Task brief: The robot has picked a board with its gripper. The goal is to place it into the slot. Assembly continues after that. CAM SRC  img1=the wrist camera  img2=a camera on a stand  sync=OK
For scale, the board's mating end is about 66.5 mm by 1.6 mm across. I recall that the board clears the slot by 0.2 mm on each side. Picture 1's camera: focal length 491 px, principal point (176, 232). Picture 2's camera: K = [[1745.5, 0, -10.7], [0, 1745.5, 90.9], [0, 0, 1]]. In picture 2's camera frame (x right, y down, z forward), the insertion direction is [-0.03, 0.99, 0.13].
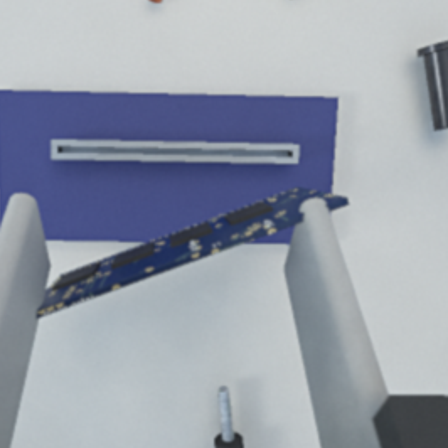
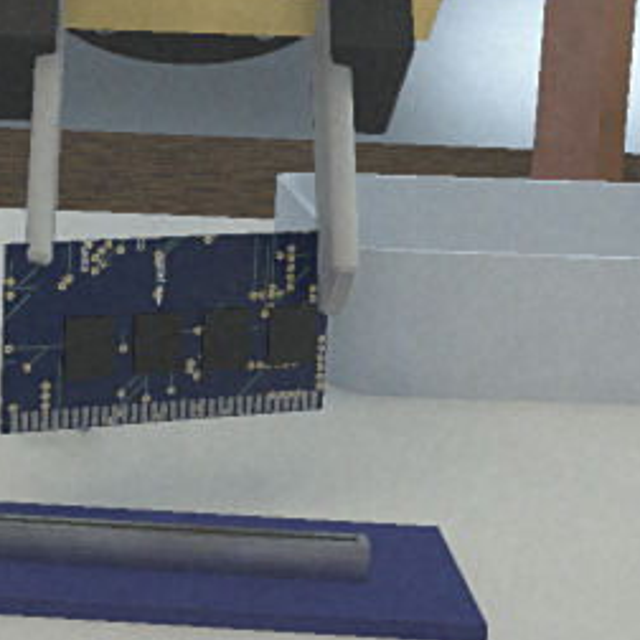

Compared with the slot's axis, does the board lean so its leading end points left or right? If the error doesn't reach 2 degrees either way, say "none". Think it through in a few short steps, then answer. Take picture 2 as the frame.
Leading end at (165, 420)
30 mm back along its center line: (171, 267)
If it were straight, that would be at (172, 267)
The difference has a component of 0.9 px left
At about 5.31 px/mm, that's 0.9 / 5.31 = 0.2 mm
Its rear end leans asin(0.2 / 30) = 0° that way
Answer: none

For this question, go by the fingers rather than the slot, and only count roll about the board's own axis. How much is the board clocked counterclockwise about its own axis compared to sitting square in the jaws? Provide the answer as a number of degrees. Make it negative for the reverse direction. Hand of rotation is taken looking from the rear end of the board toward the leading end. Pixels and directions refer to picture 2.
21

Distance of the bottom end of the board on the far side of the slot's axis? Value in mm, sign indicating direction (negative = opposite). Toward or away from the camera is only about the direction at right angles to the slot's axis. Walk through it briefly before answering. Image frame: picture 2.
Leading end at (165, 420), slot at (171, 529)
Gap along the axis ≈ 13.3 mm
Pushed straight in, it lands at (161, 487)
Its miss has a component of 41.1 px to the far side
Scale that way ≈ 1.93 px/mm
Offset = 41.1 / 1.93 = 21.3 mm
Answer: 21.3

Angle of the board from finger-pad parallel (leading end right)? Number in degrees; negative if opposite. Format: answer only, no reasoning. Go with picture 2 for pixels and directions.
0

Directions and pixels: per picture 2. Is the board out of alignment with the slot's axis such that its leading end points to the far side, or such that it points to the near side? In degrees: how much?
0 degrees

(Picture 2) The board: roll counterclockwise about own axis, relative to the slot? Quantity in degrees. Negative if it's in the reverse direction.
21

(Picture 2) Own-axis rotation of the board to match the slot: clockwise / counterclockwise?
Clockwise

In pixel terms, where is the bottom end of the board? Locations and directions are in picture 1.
(179, 233)

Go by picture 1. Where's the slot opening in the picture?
(175, 151)

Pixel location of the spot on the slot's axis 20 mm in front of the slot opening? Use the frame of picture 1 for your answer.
(177, 150)

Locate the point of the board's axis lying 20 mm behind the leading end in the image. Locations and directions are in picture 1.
(181, 246)

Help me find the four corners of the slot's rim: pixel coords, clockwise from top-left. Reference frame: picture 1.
(60, 145), (289, 150), (289, 157), (60, 152)

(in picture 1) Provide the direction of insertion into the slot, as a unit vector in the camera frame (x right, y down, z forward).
[-0.02, -0.15, 0.99]

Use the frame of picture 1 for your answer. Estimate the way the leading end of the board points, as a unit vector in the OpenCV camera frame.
[-0.02, -0.15, 0.99]

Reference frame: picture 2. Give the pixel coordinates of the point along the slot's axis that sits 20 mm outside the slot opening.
(176, 422)

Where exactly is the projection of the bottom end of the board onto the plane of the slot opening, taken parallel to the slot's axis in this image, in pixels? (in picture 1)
(178, 226)

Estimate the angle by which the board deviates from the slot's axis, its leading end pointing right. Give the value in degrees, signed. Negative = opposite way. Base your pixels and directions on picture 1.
0

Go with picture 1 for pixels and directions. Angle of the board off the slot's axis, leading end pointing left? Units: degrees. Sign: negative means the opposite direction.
0
